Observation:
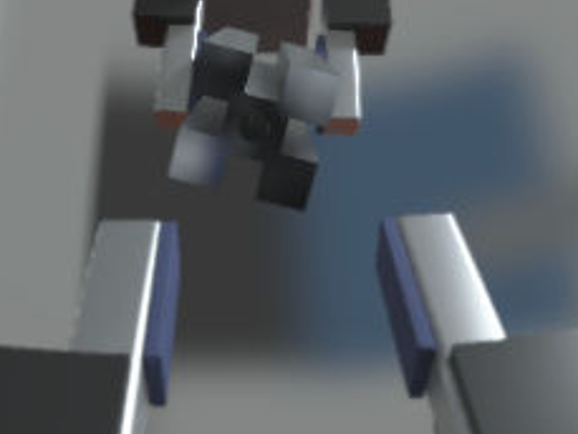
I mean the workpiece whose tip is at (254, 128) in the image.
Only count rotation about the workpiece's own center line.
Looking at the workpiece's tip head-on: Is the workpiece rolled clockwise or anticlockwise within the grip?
Clockwise
